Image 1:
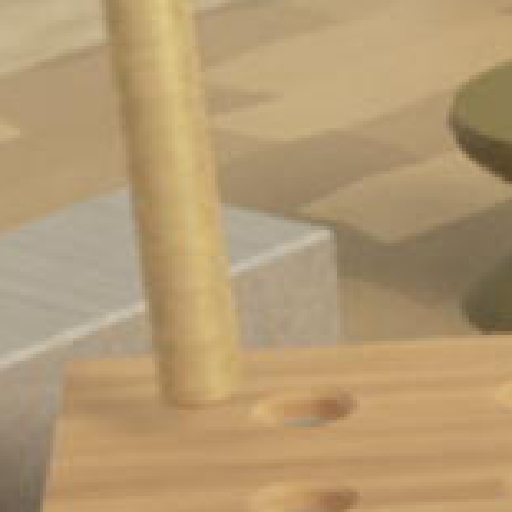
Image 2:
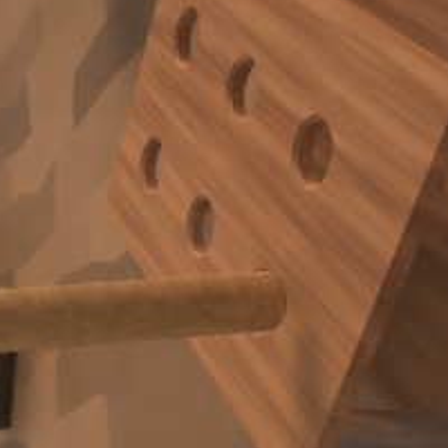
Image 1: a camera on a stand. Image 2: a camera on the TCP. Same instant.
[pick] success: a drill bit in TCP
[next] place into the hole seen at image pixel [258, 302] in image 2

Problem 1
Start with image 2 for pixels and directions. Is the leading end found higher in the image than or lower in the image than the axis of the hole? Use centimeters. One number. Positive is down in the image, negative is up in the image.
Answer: -0.03

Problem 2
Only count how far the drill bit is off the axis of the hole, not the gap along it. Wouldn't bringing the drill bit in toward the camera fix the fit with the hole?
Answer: No

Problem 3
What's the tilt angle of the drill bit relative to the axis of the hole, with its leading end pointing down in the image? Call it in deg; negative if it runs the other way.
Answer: -6

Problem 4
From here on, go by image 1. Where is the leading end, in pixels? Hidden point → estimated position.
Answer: (203, 399)

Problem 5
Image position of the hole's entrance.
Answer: (304, 408)

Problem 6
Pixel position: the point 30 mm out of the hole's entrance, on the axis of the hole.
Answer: (276, 40)

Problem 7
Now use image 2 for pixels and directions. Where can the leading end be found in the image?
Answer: (274, 300)

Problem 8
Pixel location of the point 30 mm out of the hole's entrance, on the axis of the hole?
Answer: (9, 291)

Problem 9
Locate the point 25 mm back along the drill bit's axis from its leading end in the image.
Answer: (53, 317)

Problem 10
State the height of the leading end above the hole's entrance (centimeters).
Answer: 0.30 cm

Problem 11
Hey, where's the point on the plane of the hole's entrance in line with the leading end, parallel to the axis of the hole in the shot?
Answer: (299, 301)

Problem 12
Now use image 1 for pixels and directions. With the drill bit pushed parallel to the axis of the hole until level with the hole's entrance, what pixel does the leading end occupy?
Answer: (206, 436)
